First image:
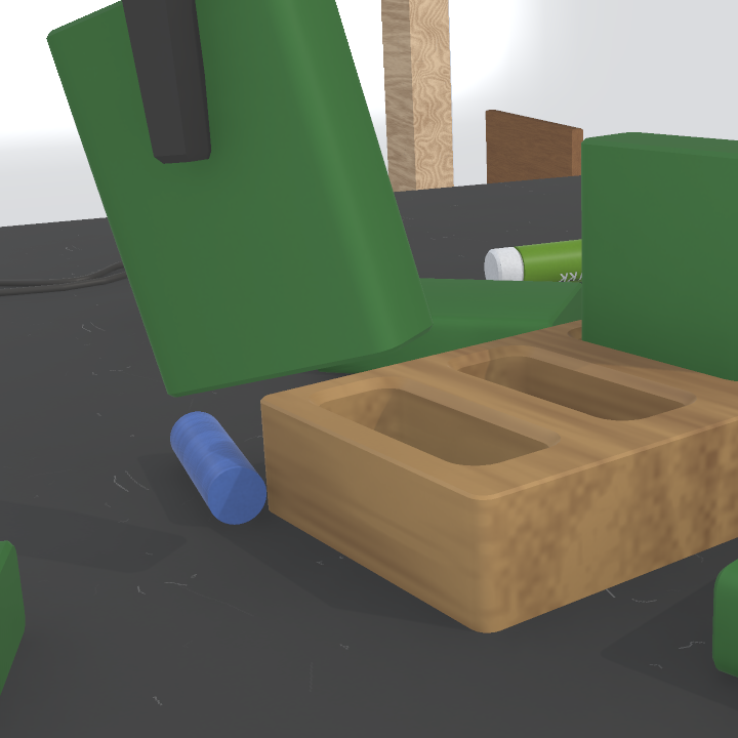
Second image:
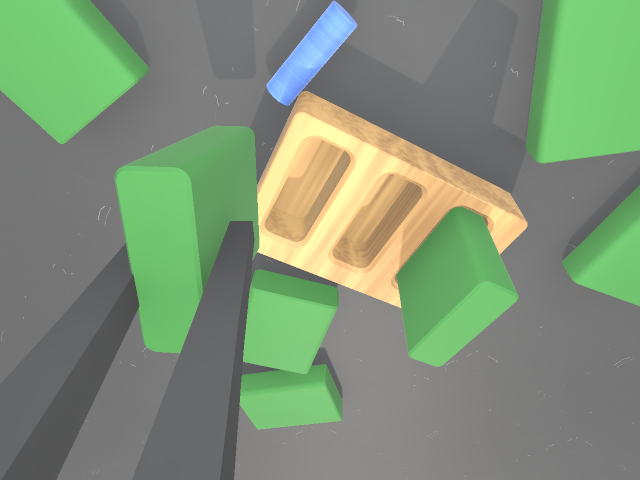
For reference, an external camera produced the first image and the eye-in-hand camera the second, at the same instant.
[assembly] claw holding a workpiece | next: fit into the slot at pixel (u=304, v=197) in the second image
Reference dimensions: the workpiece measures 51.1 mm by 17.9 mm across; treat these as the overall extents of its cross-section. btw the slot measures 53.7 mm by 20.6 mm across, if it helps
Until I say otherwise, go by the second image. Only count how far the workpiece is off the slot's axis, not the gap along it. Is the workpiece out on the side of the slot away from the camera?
No
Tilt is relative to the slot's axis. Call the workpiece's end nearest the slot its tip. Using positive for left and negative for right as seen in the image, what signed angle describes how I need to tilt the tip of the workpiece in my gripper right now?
6.0°
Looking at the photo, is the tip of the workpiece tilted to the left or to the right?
To the right.
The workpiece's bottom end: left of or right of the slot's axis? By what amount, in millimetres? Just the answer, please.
Left, 28 mm
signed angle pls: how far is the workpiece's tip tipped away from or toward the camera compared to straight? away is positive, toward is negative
+14.4°
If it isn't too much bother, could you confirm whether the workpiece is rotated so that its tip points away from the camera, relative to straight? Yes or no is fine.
Yes
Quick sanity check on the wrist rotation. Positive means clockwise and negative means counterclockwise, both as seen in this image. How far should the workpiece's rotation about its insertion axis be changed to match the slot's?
26.2°
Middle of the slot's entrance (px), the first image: (426, 416)
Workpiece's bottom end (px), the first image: (297, 364)
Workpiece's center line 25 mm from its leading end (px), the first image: (254, 230)
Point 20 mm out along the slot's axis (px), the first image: (423, 316)
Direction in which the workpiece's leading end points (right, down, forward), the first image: [0.29, 0.94, 0.17]
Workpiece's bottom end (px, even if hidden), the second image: (235, 192)
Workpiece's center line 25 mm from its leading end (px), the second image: (216, 212)
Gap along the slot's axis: 16 mm
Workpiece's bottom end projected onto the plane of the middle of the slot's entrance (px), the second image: (243, 171)
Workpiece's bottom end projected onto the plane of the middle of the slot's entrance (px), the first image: (303, 451)
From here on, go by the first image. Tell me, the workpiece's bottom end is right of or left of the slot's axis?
Left
